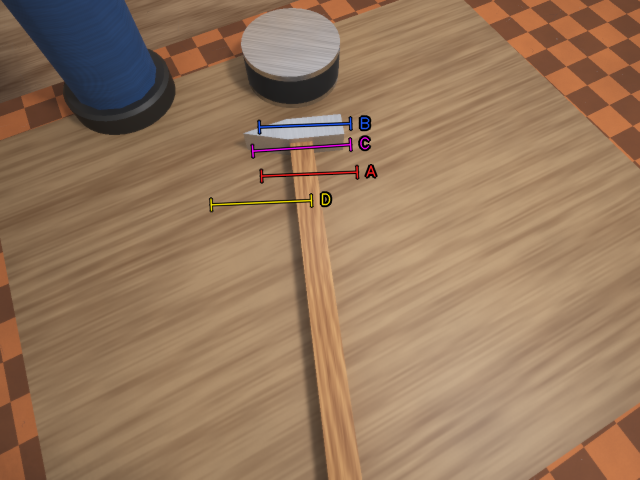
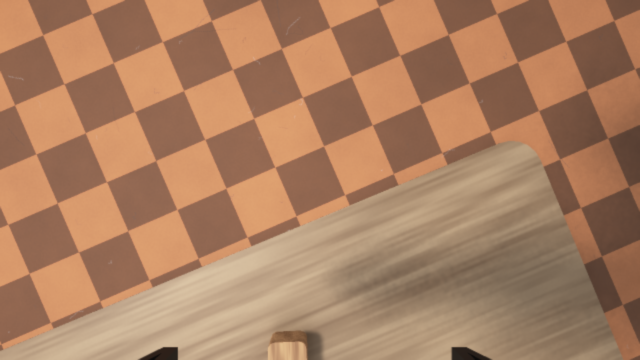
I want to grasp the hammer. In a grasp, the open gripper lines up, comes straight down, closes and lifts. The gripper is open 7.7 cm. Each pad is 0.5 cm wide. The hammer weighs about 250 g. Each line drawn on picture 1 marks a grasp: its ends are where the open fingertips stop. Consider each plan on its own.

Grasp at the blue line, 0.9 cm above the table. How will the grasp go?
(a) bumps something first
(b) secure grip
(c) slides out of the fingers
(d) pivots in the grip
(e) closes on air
c

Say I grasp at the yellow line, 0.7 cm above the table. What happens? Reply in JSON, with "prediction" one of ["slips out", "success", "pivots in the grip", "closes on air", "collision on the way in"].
{"prediction": "collision on the way in"}

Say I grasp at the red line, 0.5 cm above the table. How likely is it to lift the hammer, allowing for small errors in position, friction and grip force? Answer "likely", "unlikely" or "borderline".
likely
